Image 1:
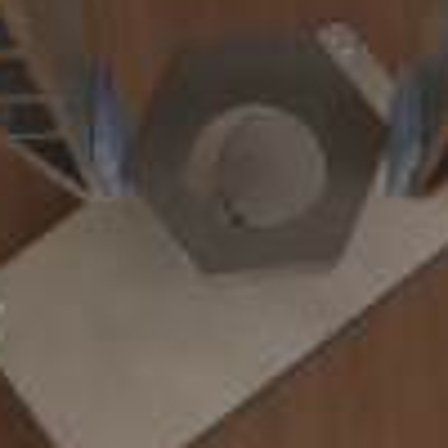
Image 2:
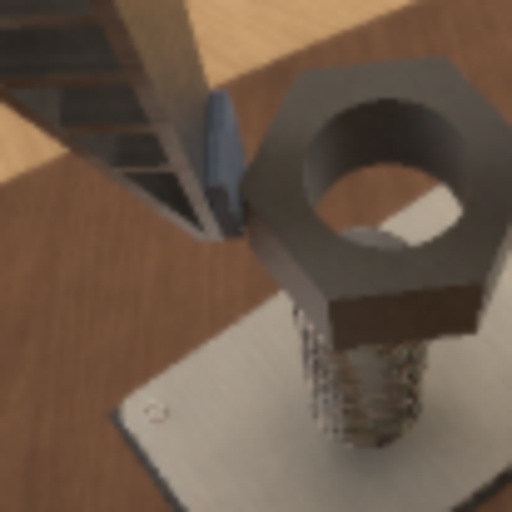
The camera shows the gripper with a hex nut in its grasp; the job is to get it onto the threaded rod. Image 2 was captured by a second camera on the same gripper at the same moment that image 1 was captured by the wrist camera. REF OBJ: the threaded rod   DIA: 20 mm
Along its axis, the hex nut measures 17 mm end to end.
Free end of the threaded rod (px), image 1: [278, 166]
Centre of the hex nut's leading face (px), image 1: [256, 173]
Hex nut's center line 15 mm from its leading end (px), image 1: [256, 152]
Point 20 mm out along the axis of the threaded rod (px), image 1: [282, 137]
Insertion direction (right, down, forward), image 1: [0.02, 0.11, 0.99]
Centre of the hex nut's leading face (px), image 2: [388, 232]
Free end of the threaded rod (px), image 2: [362, 286]
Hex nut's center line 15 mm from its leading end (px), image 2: [388, 179]
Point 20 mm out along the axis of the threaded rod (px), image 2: [359, 223]
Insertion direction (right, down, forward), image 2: [0.02, 0.38, 0.92]
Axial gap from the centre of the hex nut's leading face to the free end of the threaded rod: 10.4 mm
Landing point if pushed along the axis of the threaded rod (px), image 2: [388, 265]
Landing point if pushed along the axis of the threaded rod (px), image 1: [255, 186]

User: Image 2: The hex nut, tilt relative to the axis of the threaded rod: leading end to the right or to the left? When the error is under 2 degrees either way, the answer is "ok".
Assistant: ok

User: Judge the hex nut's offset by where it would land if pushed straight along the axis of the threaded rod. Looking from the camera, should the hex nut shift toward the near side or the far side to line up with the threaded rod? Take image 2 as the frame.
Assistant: Near side
